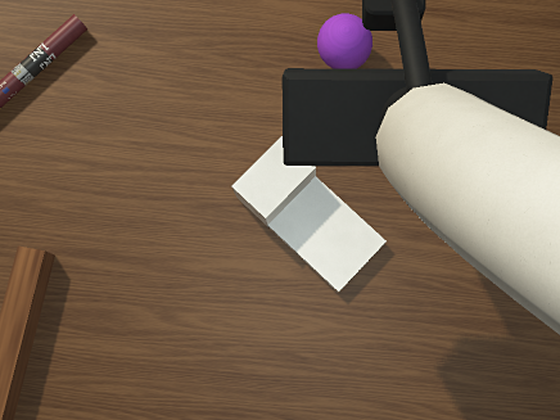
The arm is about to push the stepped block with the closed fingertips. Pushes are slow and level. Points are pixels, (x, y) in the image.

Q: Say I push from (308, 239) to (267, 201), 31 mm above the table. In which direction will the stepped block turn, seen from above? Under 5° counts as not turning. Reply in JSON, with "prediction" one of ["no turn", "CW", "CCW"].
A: {"prediction": "CW"}
